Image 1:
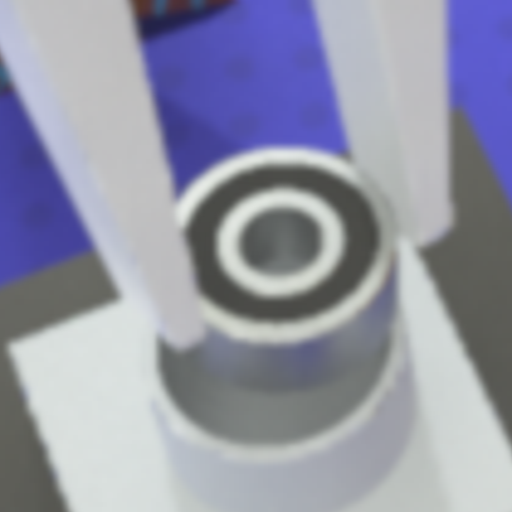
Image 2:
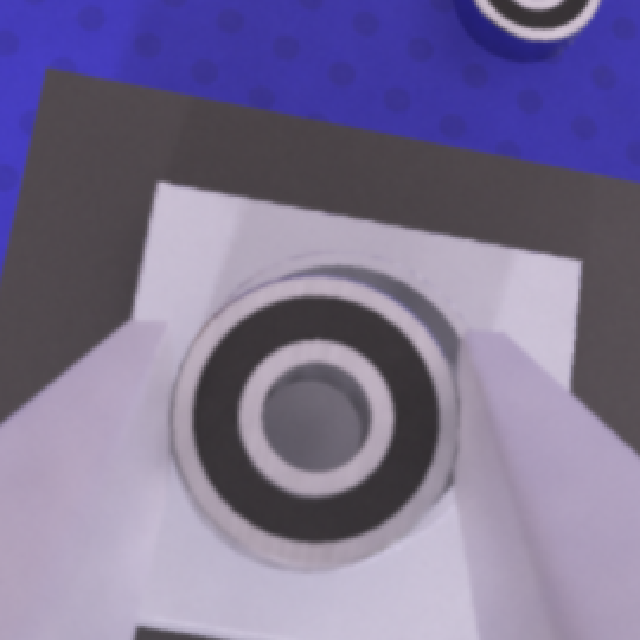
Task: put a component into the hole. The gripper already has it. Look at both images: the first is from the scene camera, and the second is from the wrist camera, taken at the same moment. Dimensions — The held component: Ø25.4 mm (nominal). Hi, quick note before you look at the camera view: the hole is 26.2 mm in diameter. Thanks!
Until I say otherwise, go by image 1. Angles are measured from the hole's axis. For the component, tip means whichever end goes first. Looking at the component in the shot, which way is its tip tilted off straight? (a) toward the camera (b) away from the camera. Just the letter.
a

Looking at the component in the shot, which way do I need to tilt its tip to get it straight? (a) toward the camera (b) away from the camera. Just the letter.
b

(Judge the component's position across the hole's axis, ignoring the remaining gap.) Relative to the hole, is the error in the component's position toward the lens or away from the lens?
Away from the lens

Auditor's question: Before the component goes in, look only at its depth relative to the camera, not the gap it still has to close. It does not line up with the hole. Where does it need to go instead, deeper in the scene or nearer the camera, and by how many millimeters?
Nearer the camera, 4.5 mm

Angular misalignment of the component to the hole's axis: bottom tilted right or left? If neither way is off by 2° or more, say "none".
left
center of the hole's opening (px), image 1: [274, 340]
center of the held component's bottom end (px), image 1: [285, 295]
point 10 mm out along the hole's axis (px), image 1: [264, 295]
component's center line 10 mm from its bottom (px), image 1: [281, 243]
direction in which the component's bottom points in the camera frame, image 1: [-0.05, 0.70, 0.71]
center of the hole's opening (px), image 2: [343, 398]
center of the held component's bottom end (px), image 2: [308, 432]
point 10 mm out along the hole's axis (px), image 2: [362, 377]
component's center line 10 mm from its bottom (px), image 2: [316, 417]
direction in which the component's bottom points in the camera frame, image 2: [-0.09, 0.28, 0.96]
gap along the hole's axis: 1.3 mm
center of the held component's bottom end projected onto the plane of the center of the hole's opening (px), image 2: [306, 435]
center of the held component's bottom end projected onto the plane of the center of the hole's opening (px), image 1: [286, 300]
